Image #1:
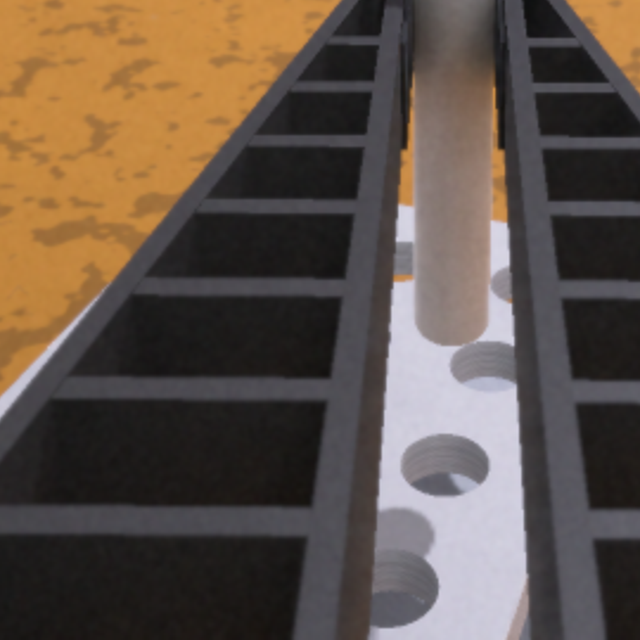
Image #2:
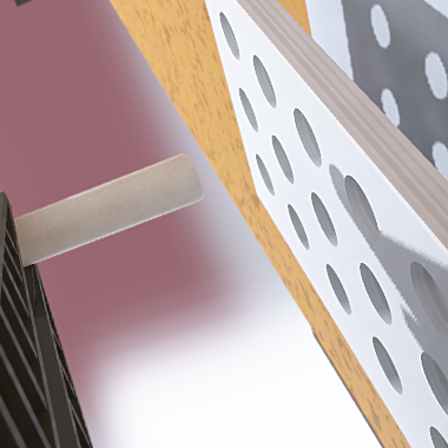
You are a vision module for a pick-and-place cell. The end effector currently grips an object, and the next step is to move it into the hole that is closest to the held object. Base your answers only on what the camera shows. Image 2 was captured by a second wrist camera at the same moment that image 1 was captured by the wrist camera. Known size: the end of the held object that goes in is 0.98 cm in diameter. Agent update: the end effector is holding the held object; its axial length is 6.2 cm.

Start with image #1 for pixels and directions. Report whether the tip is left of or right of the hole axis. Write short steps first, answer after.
Tip at [451, 325], hole at [444, 464]
Gap along the axis ≈ 21.6 mm
Pushed straight in, it lands at [450, 461]
Its miss has a component of 5.8 px right
Scale that way ≈ 7.44 px/mm
Offset = 5.8 / 7.44 = 0.8 mm
Answer: right
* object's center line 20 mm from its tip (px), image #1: [452, 189]
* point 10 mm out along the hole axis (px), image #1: [445, 402]
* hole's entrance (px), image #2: [307, 137]
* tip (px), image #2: [195, 175]
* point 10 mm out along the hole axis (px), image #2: [255, 157]
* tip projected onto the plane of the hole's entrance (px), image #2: [305, 133]

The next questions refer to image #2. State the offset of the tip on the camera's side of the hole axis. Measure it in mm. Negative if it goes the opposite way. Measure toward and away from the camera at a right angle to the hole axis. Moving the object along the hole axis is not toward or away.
-0.2

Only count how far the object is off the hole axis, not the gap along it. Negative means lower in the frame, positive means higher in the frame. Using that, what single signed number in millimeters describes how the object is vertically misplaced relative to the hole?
+0.9 mm
